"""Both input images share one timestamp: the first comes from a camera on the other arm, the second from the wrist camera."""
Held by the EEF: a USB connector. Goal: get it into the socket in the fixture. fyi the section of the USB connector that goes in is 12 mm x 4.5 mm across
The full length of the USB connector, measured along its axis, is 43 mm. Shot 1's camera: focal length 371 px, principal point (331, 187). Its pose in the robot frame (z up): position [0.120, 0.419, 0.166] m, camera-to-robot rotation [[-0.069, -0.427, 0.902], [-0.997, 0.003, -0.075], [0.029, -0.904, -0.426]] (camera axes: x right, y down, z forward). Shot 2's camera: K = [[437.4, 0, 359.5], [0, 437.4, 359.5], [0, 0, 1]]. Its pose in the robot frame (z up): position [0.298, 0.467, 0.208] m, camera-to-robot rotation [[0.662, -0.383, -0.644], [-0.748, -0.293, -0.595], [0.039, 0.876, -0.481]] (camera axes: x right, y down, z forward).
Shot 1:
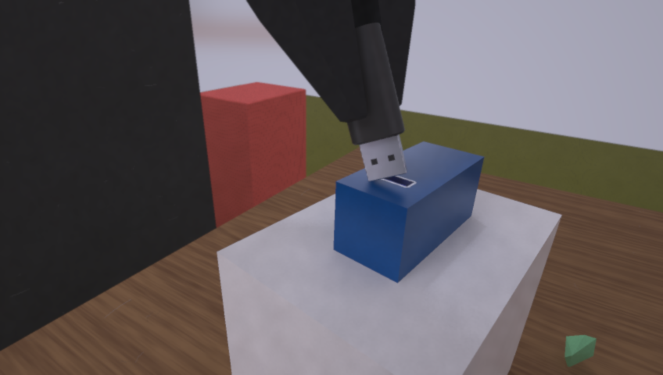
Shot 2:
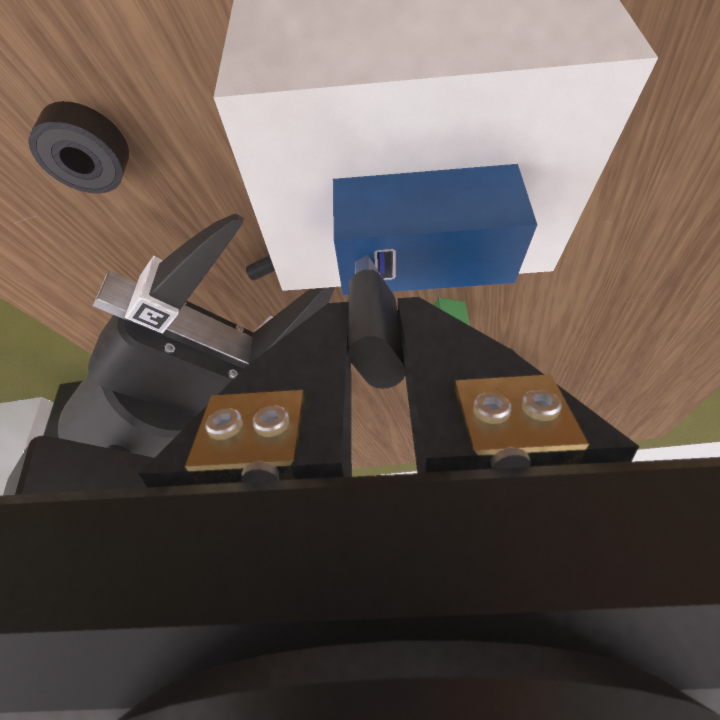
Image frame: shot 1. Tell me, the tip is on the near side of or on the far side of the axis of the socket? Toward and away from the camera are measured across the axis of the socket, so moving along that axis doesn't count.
near side
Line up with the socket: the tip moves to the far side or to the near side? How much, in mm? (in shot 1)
far side, 4.0 mm
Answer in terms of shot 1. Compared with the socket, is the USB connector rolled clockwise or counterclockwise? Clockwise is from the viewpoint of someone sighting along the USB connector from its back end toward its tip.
counterclockwise
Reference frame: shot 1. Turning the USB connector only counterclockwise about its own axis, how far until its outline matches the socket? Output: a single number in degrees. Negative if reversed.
-27
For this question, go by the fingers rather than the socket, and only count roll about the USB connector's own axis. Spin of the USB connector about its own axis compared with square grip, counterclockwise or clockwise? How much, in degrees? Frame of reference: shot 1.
counterclockwise, 27°
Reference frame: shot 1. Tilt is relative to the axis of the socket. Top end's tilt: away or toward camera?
away
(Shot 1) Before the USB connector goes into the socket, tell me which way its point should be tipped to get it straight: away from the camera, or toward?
Away
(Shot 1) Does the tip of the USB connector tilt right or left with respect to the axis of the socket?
right
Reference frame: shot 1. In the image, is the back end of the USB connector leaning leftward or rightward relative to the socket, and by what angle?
Leftward, 19°
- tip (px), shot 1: (388, 176)
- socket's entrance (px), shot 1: (393, 179)
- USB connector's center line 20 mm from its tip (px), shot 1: (372, 112)
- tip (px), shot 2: (371, 273)
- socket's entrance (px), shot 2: (385, 265)
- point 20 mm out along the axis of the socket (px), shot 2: (390, 319)
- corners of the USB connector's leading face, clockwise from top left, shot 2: (354, 261), (367, 254), (387, 284), (374, 291)
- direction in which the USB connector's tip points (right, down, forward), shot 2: [-0.01, -0.63, 0.78]
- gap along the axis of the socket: 2.4 mm
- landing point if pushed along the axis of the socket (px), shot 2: (371, 267)
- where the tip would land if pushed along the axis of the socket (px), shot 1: (387, 183)
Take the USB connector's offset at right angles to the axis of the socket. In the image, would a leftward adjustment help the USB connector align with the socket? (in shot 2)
No
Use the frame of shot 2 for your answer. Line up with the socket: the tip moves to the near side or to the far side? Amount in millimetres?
near side, 0.3 mm
